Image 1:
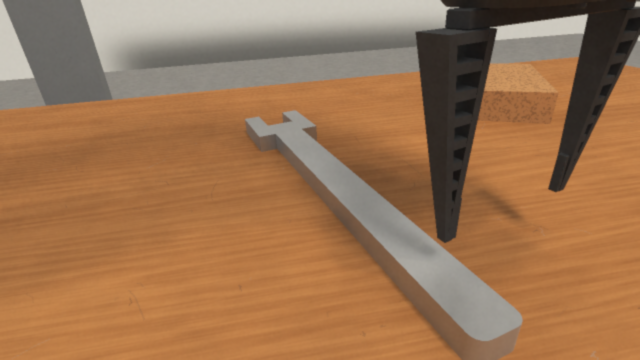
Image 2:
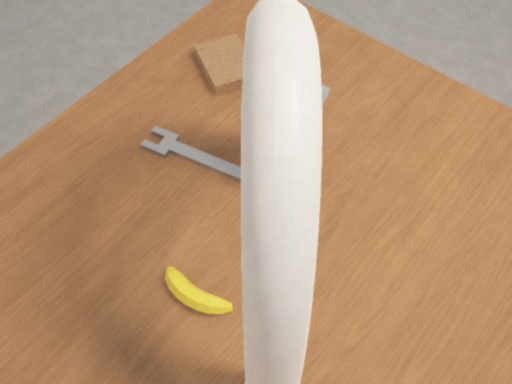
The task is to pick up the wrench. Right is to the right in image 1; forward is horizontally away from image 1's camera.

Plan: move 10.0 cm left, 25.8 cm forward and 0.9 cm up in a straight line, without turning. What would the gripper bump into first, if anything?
Nothing
